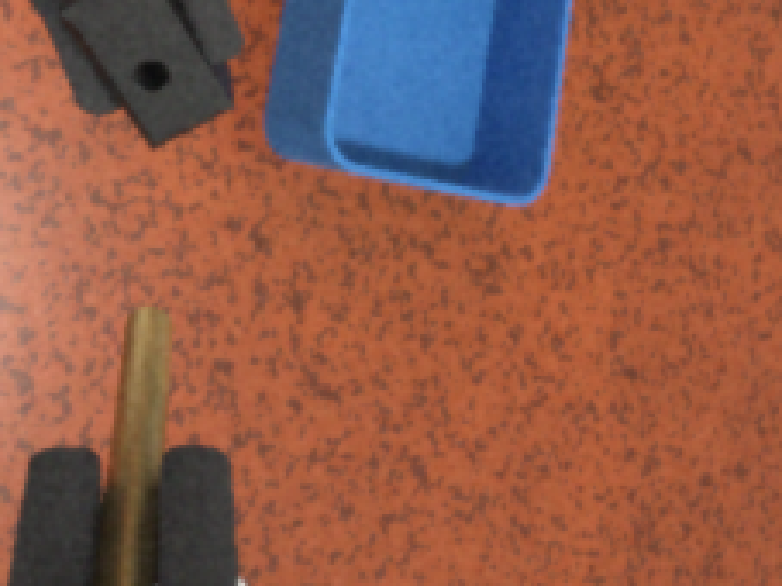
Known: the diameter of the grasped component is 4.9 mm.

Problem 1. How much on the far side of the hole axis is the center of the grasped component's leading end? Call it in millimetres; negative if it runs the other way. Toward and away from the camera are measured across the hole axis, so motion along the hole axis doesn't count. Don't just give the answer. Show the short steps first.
Tip at (149, 326), hole at (152, 77)
Gap along the axis ≈ 57.7 mm
Pushed straight in, it lands at (159, 71)
Its miss has a component of 7.0 px to the near side
Scale that way ≈ 5.73 px/mm
Offset = 7.0 / 5.73 = 1.2 mm
So: -1.2
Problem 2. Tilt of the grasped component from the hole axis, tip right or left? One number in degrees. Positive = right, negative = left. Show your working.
Tip at (149, 326)
20 mm back along its center line: (133, 495)
If it were straight, that would be at (142, 492)
The difference has a component of 9.2 px left
At about 12.01 px/mm, that's 9.2 / 12.01 = 0.8 mm
Its rear end leans asin(0.8 / 20) = 2° that way, so its tip points right
So: 2
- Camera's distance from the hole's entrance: 15.6 cm
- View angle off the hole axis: 27 degrees
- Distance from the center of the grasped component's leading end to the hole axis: 1.6 mm
